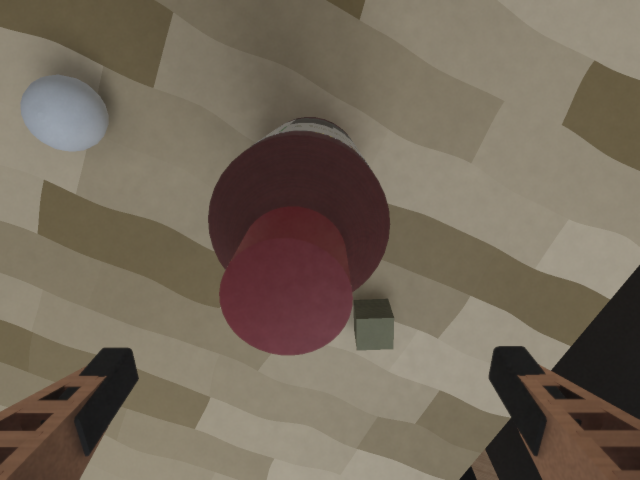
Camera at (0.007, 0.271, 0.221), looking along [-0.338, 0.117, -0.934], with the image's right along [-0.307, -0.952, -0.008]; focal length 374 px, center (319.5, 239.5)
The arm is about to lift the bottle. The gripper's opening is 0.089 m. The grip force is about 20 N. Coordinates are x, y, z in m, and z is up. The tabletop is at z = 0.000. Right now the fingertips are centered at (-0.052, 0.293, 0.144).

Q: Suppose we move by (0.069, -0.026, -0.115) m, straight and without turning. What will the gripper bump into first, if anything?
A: The bottle
